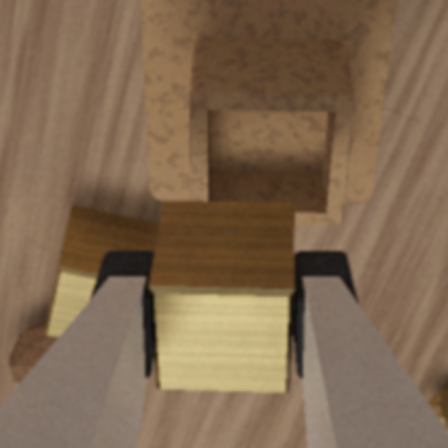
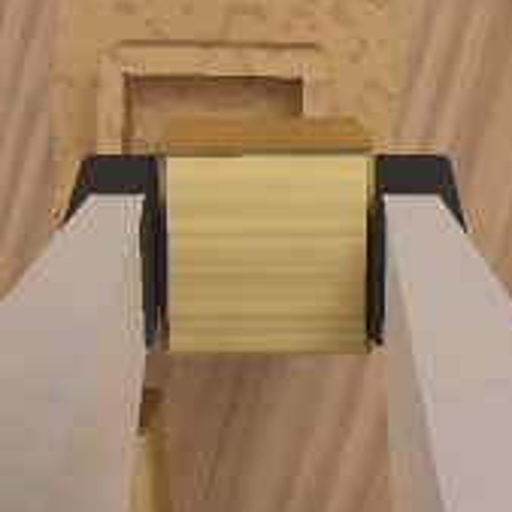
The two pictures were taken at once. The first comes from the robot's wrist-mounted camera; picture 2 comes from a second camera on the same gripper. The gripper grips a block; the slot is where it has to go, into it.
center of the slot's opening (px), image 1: (269, 163)
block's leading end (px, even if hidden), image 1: (230, 250)
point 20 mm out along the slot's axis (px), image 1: (271, 224)
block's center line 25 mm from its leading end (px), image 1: (222, 344)
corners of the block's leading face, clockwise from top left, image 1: (170, 201), (289, 204), (286, 295), (175, 292)
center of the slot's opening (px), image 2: (211, 164)
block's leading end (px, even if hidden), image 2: (262, 209)
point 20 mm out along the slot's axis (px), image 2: (202, 184)
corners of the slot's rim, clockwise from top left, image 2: (122, 73), (303, 77), (298, 255), (121, 251)
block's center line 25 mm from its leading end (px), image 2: (267, 254)
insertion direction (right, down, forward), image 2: [0.00, -0.11, 0.99]
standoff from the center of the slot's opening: 30 mm
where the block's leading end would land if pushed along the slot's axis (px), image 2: (266, 176)
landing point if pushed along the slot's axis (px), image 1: (231, 156)
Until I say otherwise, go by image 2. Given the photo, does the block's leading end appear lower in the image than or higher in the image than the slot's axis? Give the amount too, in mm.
lower, 2 mm
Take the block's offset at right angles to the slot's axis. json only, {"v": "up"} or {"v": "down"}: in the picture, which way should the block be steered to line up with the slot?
{"v": "up"}
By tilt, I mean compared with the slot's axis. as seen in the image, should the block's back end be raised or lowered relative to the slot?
it should be raised.
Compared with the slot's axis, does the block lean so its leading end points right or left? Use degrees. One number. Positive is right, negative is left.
-2
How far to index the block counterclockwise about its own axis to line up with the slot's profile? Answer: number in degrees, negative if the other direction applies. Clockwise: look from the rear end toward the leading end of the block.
-1
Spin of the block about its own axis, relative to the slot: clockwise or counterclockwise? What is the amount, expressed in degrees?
counterclockwise, 1°
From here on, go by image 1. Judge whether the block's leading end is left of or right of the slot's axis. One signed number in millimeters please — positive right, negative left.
-8
